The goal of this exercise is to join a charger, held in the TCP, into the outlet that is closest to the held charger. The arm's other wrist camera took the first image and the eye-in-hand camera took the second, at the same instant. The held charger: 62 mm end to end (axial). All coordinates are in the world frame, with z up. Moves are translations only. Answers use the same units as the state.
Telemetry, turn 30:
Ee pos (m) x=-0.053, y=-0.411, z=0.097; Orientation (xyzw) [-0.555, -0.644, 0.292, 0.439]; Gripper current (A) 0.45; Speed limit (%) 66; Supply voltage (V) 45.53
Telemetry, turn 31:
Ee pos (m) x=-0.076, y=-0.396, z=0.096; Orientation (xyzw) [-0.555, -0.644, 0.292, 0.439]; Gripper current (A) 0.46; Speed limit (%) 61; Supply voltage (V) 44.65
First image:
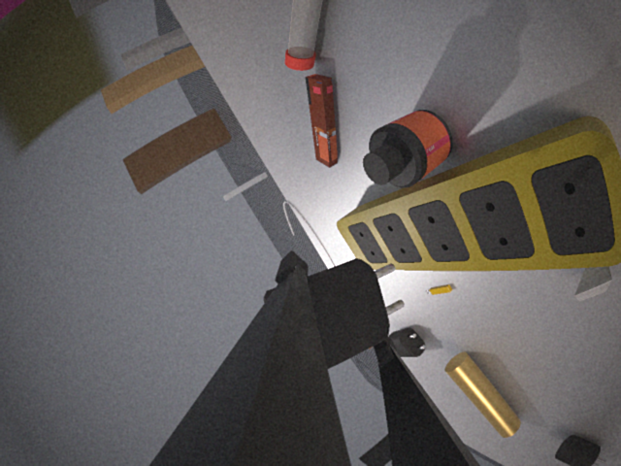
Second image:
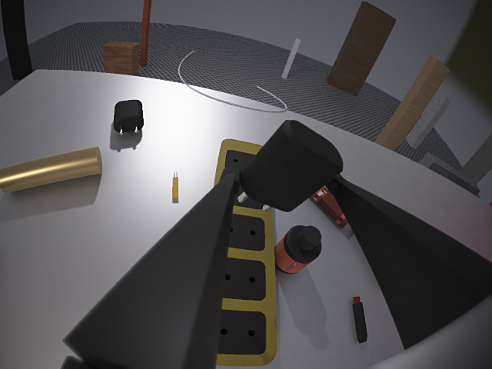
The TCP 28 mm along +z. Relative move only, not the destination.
x=0.000, y=0.000, z=0.028
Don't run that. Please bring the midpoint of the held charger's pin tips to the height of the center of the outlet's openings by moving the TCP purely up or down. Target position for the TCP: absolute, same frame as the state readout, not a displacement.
x=-0.076, y=-0.396, z=0.053
